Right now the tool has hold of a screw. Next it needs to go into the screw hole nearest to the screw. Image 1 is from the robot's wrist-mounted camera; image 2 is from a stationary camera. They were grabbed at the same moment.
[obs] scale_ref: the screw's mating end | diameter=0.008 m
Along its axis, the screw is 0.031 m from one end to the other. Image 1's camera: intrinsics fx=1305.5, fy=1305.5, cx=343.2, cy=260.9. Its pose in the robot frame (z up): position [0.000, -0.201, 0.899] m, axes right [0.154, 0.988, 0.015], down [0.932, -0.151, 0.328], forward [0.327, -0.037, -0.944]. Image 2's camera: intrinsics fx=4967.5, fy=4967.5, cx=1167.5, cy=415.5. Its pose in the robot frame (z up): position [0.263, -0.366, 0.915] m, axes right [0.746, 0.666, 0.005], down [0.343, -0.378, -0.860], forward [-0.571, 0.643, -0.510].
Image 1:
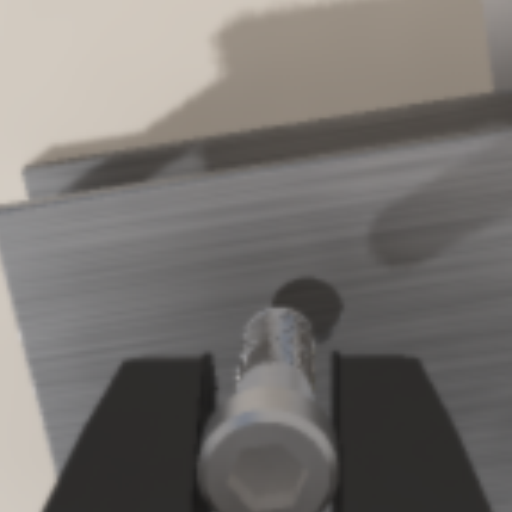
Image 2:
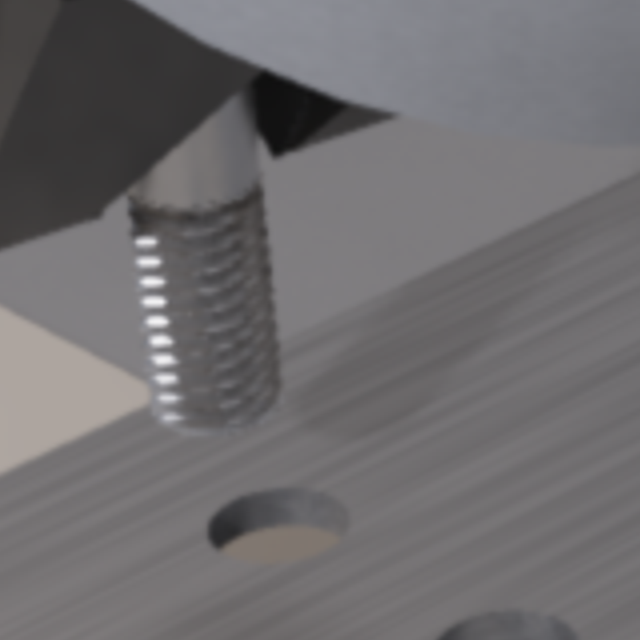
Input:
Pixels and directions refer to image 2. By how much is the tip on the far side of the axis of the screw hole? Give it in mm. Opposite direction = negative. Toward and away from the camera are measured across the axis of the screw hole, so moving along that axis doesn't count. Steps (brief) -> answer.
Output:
Image 2: tip at (217, 404), screw hole at (279, 525)
Image 1: tip at (278, 339), screw hole at (307, 312)
Let g be the gap along the axis, d the offset away from image 2's camera, and s the offset to the right in image 2
s ≈ -2.8 mm
In image 2 it looks 7.4 mm out along the axis: 0.85 g + 0.52 d = 7.4
In image 1 it looks 3.1 mm out along the axis: 0.36 g - 0.84 d + 0.39 s = 3.1
Solving: g = 9.3 mm, d = -1.0 mm
So: -1.0
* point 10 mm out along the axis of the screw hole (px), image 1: (305, 345)
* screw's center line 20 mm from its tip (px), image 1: (272, 420)
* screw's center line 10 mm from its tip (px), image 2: (201, 255)
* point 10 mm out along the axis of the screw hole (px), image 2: (264, 381)
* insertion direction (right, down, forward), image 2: [0.00, 0.86, 0.51]
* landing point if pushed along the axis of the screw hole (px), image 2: (232, 538)
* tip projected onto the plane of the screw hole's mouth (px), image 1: (281, 308)
